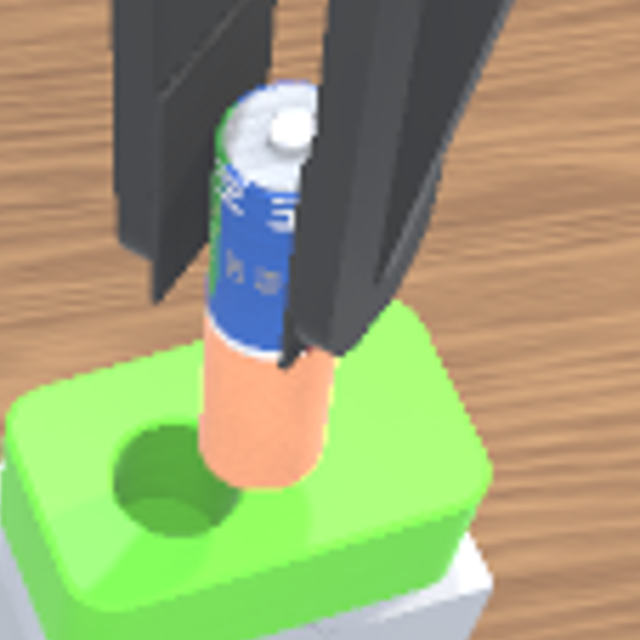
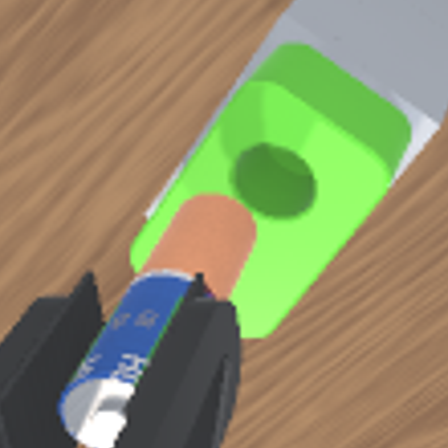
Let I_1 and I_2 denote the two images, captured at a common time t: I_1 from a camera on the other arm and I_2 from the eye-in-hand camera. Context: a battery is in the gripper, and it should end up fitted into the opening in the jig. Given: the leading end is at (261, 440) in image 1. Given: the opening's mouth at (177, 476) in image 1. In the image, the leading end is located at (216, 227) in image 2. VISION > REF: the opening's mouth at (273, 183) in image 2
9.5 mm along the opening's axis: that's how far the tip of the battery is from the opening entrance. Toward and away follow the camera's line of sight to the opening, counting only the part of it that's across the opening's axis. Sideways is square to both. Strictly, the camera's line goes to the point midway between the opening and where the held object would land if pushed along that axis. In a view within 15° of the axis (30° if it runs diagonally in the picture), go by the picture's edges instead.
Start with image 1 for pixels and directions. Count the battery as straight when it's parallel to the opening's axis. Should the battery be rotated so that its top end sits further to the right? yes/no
yes

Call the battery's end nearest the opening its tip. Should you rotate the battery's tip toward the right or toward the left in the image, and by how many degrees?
Toward the left, 5°

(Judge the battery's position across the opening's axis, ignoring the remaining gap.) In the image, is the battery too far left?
No

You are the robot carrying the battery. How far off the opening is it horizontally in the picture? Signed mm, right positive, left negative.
+8 mm
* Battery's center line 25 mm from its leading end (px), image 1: (275, 302)
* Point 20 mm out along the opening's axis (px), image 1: (197, 382)
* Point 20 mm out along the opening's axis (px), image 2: (234, 241)
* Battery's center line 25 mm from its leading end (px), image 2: (172, 308)
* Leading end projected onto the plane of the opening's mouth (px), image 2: (236, 200)
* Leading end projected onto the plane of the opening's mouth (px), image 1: (249, 483)

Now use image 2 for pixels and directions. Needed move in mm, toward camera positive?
8 mm

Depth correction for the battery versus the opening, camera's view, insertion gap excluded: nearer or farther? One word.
nearer
